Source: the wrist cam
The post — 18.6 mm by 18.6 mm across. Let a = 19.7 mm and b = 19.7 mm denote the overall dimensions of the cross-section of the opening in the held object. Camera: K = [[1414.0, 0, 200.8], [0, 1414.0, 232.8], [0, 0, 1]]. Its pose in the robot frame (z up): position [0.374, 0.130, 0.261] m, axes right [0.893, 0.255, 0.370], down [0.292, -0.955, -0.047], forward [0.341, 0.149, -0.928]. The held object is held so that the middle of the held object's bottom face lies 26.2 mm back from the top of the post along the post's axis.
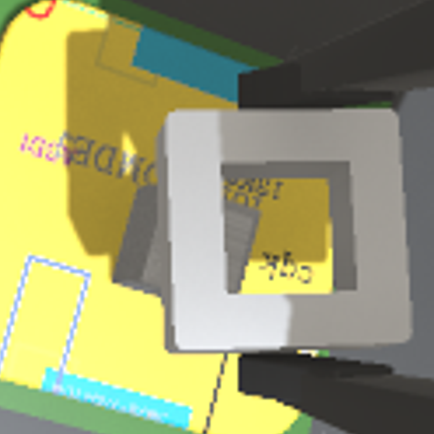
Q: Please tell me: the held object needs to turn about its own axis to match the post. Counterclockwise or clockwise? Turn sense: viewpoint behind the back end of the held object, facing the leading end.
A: clockwise
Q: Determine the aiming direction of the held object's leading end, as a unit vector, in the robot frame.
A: [0.25, -0.02, -0.97]
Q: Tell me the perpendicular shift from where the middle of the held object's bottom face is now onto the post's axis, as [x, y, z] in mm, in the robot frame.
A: [-0.4, 0.0, 0.0]
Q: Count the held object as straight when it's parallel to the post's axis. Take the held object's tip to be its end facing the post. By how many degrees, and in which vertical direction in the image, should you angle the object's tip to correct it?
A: 7° up
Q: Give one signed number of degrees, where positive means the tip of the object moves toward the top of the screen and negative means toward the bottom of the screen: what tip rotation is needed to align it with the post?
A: 7
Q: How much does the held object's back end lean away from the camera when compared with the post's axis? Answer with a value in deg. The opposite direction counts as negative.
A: -13
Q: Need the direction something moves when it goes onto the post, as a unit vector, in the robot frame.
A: [0.00, 0.00, -1.00]
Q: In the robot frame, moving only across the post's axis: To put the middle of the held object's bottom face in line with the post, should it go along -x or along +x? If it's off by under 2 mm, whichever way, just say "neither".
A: neither
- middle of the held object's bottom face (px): [270, 240]
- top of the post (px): [206, 245]
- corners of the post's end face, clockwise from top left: [180, 193], [253, 218], [233, 297], [158, 273]
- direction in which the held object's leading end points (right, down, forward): [-0.14, 0.14, 0.98]
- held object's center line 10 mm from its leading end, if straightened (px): [297, 237]
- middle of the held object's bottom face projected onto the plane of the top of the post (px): [208, 246]
